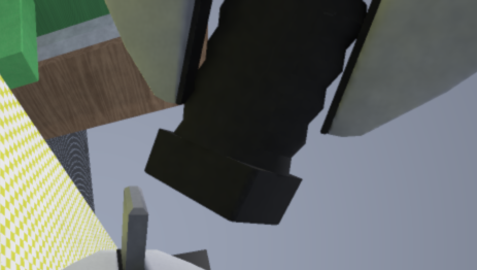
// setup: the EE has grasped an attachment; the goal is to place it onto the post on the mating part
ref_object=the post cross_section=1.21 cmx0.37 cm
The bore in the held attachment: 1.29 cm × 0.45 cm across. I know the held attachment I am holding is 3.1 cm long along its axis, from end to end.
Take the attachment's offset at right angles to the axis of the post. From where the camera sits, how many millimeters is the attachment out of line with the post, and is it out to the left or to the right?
13.0 mm, to the right
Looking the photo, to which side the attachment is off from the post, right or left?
Right
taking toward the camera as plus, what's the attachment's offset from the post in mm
+3.4 mm
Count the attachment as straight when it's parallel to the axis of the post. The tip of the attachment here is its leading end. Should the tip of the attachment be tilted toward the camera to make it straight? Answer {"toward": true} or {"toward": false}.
{"toward": false}
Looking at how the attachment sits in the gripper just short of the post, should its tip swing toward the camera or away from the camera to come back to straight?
Its tip should swing 11° away from the camera.
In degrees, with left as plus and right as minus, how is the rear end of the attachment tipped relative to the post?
-15°
